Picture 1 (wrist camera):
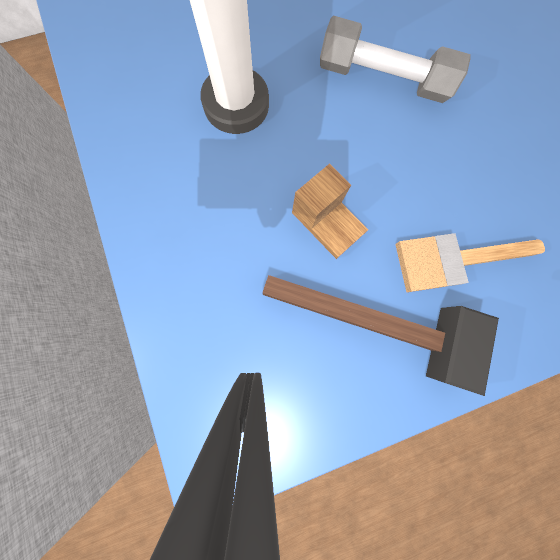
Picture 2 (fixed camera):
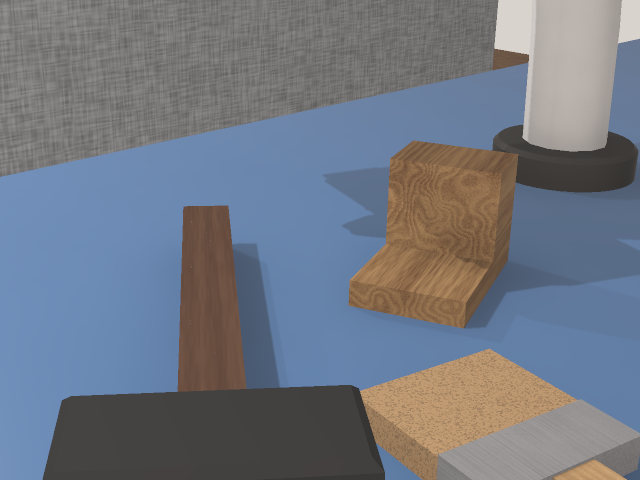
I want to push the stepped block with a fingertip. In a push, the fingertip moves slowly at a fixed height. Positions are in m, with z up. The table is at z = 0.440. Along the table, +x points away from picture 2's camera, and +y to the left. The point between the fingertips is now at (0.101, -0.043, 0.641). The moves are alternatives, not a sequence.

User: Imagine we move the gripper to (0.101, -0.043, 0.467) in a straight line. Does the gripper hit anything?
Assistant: No

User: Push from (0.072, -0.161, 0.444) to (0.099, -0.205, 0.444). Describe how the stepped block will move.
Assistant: It slides, and turns counterclockwise by about 20° (seen from above).

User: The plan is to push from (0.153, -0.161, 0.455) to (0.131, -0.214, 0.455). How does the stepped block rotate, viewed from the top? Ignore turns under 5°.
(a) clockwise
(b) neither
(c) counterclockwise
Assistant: a

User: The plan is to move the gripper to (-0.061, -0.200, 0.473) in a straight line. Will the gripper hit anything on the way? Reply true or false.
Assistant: false

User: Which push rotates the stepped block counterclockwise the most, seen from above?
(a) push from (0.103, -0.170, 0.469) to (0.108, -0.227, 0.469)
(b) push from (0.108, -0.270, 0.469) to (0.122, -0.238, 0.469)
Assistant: (b)

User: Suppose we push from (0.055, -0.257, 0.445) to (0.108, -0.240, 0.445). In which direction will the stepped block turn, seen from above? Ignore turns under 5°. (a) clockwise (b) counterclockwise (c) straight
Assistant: b

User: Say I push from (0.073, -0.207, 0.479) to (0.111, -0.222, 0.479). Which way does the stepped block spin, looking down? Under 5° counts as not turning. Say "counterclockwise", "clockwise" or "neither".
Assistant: neither

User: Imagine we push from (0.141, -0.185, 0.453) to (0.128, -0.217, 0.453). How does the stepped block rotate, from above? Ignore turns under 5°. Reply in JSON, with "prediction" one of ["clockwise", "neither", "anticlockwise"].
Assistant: {"prediction": "clockwise"}

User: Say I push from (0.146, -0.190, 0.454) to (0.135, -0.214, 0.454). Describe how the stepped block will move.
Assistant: It slides, and turns clockwise by about 10° (seen from above).

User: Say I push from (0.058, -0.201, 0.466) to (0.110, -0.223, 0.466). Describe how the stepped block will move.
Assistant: It slides along with almost no turn.

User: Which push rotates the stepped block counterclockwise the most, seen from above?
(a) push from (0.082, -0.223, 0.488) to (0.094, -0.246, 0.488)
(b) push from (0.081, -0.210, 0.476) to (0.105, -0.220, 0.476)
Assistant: (a)
